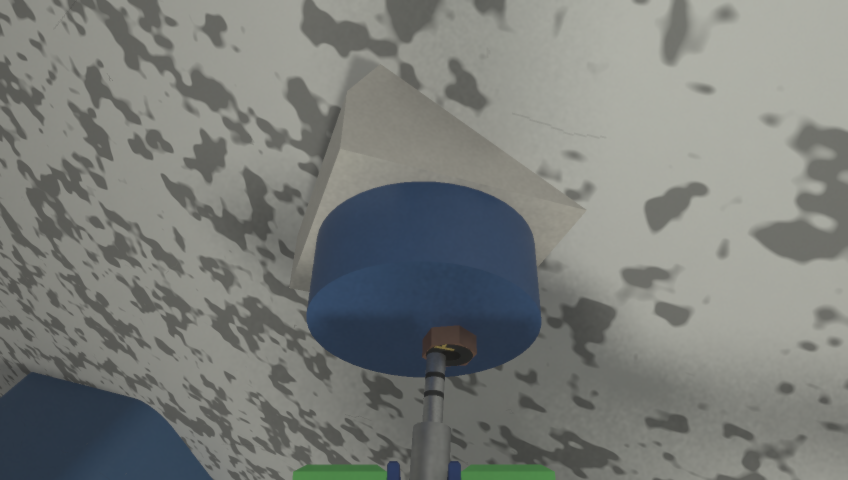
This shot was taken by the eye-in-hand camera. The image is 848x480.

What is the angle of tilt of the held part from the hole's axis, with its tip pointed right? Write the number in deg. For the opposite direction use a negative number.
+2
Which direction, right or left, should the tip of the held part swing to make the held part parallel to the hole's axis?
left
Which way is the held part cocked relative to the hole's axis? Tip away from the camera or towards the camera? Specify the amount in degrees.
towards, 1°
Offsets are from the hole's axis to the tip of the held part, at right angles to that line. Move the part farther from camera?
Yes
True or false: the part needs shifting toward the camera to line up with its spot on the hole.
False
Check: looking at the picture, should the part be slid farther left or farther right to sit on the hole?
Farther right
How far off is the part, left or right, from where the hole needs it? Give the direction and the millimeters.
2.4 mm left
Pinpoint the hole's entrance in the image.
[449, 355]
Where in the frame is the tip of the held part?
[436, 354]
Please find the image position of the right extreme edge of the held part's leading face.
[443, 354]
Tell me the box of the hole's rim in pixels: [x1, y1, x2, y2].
[438, 350, 460, 360]
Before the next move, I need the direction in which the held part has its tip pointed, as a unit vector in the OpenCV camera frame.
[0.06, -0.82, 0.58]
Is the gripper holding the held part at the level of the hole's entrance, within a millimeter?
yes
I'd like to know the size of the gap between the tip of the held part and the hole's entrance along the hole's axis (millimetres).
0.2 mm
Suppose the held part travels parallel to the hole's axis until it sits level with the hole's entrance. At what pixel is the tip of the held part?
[436, 353]
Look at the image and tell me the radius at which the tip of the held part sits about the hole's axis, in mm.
2.5 mm
